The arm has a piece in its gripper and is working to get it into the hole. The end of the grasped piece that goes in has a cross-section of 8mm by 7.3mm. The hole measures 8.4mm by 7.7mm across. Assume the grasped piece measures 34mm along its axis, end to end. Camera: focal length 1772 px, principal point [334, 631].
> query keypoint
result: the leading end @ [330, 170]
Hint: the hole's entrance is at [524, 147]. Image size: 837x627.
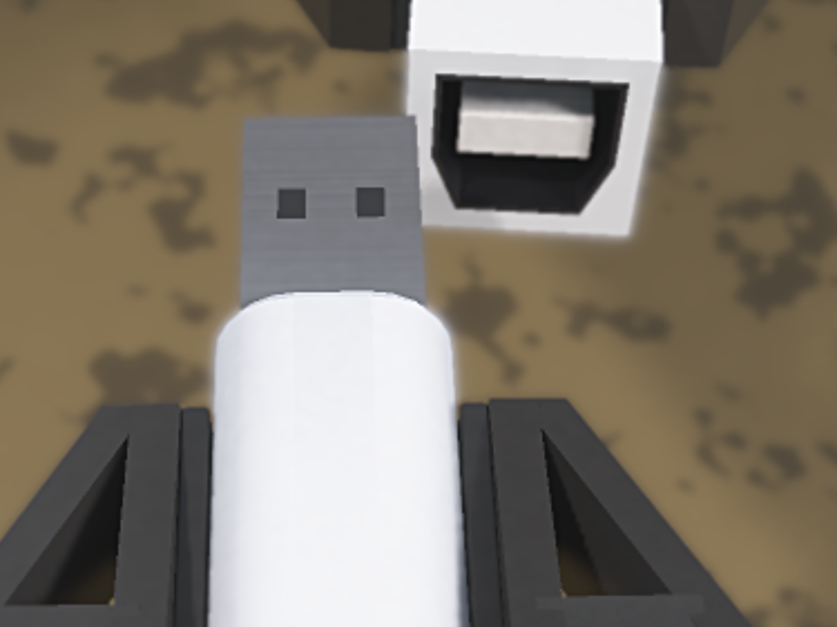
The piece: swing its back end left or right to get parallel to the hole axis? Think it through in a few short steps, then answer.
Leading end at [330, 170]
20 mm back along its center line: [336, 513]
If it were straight, that would be at [294, 500]
The difference has a component of 42.2 px right
At about 23.77 px/mm, that's 42.2 / 23.77 = 1.8 mm
Its back end leans asin(1.8 / 20) = 5° that way, so its leading end points left
=> left
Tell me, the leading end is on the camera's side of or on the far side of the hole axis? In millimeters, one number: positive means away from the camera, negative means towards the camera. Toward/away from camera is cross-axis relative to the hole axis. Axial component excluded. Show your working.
Leading end at [330, 170], hole at [524, 147]
Gap along the axis ≈ 2.9 mm
Pushed straight in, it lands at [335, 130]
Its miss has a component of 6.8 px towards the camera
Scale that way ≈ 16.01 px/mm
Offset = 6.8 / 16.01 = 0.4 mm
=> -0.4
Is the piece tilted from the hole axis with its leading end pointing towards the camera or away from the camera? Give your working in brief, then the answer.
If it were straight, the piece would be seen about 42° from end-on
It's seen about 44° from end-on
Its back end leans 44 - 42 = 2° away from the camera, so its leading end points towards the camera
=> towards
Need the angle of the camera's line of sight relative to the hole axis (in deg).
41
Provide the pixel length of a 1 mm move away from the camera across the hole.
16.0
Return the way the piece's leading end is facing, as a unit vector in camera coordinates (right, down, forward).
[-0.01, -0.86, 0.52]
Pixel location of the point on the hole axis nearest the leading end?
[523, 188]
